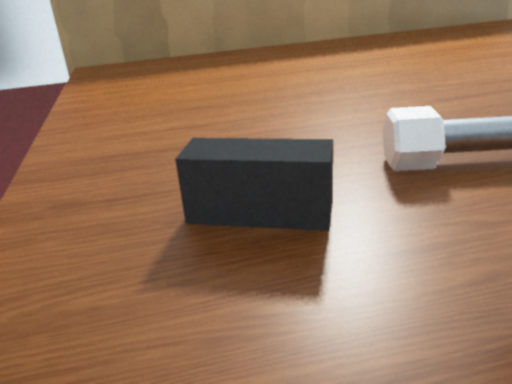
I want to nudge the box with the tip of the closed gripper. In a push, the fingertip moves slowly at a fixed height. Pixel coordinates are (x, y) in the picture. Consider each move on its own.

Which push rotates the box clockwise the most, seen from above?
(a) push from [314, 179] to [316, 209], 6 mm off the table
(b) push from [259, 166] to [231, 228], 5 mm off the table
(a)
